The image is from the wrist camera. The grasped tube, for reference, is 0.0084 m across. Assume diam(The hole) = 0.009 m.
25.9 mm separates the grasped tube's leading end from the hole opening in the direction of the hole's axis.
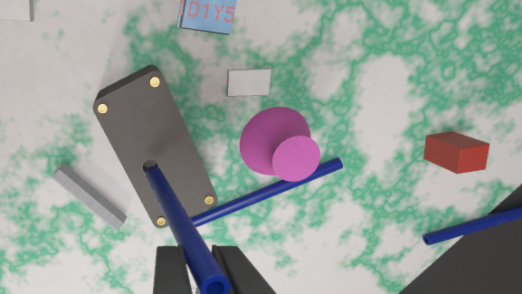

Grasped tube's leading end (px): (153, 173)
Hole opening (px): (150, 167)
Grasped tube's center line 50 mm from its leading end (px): (171, 207)
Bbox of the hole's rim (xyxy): [142, 159, 158, 174]
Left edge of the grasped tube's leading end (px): (145, 175)
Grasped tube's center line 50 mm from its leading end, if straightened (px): (160, 214)
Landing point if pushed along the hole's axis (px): (150, 158)
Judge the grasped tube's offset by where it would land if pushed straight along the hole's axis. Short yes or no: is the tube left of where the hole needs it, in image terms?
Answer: No
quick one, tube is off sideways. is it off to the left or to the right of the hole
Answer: to the right
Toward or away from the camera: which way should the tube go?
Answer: Away from the camera
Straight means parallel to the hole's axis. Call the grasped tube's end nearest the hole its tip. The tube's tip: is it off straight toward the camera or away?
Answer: Away, by 2°.
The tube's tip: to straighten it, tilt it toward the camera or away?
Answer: Toward, by 2°.
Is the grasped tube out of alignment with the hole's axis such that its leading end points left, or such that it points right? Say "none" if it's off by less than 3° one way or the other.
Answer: Left
